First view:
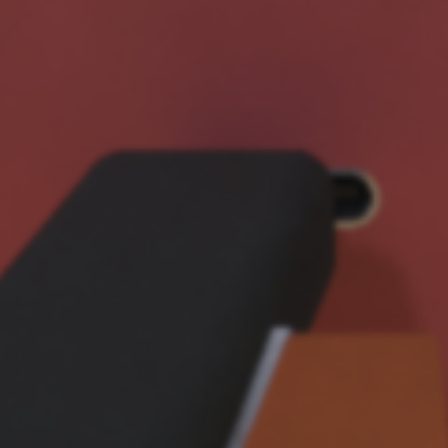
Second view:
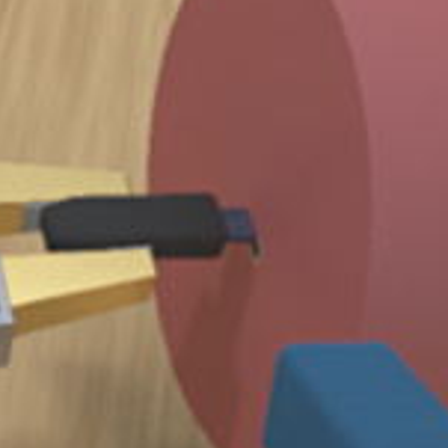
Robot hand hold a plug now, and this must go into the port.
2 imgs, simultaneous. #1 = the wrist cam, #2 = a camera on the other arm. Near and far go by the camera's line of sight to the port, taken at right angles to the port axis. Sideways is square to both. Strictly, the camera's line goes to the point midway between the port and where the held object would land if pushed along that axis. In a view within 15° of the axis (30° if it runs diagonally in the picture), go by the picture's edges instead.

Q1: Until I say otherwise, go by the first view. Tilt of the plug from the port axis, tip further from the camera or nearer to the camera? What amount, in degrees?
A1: Further, 1°

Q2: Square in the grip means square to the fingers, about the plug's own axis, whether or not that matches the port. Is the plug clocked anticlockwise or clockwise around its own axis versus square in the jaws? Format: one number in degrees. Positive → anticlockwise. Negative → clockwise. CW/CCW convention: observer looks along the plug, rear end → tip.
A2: 0
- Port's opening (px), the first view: (294, 197)
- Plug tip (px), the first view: (244, 169)
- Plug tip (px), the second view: (250, 224)
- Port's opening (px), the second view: (252, 240)
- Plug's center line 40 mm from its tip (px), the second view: (52, 228)
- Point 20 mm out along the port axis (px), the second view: (153, 243)
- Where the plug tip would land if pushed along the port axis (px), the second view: (251, 224)
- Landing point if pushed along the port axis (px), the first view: (245, 168)
